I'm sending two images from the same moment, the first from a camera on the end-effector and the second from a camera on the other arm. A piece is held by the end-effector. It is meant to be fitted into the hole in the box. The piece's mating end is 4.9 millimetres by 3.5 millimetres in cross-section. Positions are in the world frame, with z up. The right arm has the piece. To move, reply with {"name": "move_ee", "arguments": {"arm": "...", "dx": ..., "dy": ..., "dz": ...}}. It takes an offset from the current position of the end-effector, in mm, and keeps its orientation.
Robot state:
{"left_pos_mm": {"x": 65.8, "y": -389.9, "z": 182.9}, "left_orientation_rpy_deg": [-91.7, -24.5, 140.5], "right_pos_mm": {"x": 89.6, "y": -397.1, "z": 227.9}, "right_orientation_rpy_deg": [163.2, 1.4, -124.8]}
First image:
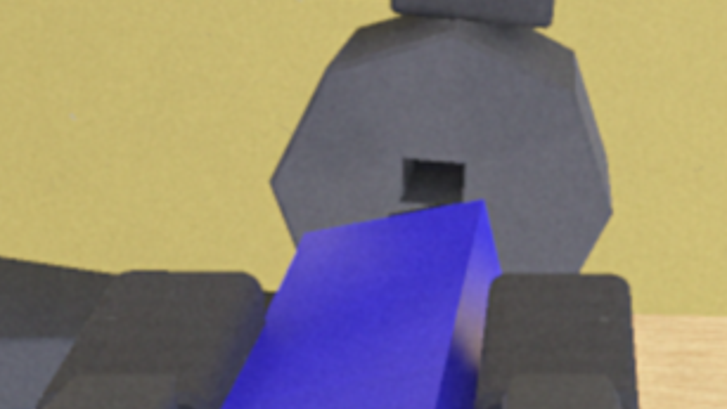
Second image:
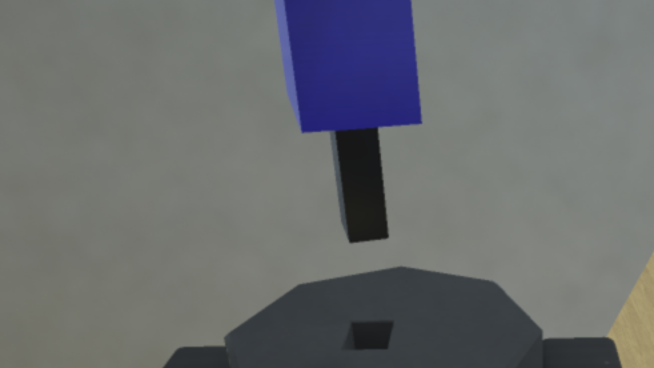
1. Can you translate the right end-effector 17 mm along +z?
{"name": "move_ee", "arguments": {"arm": "right", "dx": 0.0, "dy": 0.0, "dz": 17.0}}
